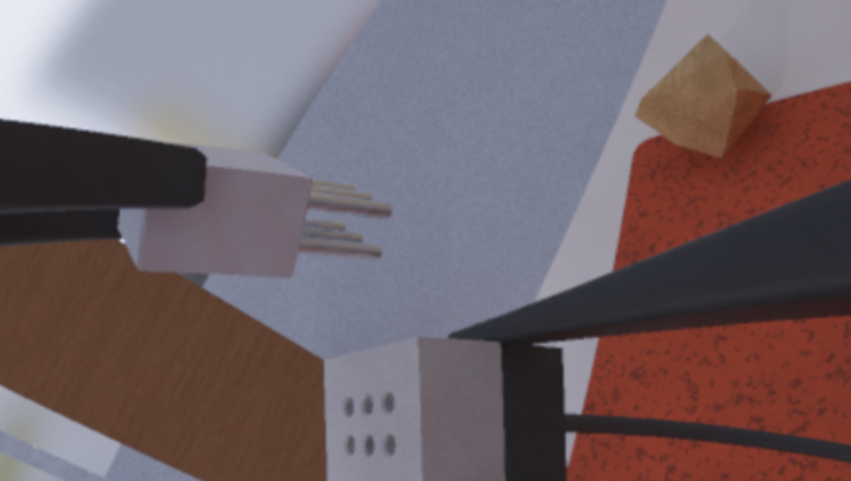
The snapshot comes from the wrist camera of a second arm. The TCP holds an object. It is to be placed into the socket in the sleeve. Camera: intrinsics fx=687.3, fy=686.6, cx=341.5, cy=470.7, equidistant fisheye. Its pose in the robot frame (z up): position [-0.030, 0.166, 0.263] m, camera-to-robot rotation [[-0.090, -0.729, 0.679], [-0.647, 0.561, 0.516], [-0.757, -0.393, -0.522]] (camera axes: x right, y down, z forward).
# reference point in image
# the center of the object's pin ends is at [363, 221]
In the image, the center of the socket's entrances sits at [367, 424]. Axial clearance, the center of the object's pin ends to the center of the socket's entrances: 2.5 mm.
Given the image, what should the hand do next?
Turn the object 32° counterclockwise, as seen from its tail end. Move the object 2.54 cm down in the image and 0.06 cm away from the camera. Then push it straight in.
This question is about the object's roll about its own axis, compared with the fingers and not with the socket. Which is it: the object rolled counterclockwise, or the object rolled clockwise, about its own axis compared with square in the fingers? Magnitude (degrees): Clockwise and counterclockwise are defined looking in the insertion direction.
Clockwise, 23°
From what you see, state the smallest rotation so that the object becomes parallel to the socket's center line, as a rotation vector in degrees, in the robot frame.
[0, 0, 0]
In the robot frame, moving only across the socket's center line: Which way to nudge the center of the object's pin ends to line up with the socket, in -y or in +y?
+y
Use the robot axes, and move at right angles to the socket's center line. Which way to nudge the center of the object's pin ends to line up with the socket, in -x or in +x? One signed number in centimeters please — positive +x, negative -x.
-1.37
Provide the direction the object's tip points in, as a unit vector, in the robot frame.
[0.26, -0.37, -0.89]
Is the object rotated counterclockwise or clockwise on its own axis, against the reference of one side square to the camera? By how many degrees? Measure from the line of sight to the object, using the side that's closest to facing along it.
Clockwise, 12°
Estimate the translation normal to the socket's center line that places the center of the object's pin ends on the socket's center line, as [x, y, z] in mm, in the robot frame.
[-13.7, 18.0, -11.5]
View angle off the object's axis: 62°
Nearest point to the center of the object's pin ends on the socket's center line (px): [349, 425]
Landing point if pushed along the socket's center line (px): [381, 223]
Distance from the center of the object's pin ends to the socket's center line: 2.54 cm
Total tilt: 0°
